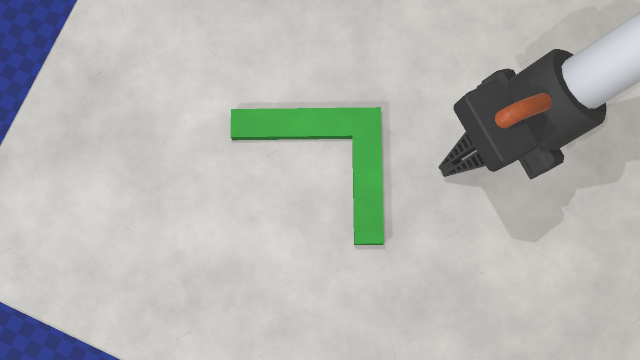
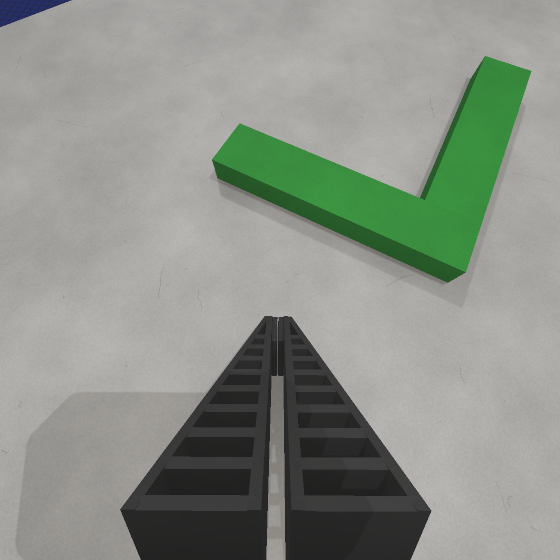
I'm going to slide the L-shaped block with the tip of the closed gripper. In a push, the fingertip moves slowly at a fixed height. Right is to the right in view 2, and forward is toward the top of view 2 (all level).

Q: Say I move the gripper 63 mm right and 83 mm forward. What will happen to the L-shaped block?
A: It slides along with almost no turn.

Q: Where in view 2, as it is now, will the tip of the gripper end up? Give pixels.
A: (403, 167)

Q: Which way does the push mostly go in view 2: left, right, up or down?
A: up

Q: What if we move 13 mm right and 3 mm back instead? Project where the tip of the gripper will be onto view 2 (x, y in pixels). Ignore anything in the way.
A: (311, 342)

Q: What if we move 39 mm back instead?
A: (277, 444)
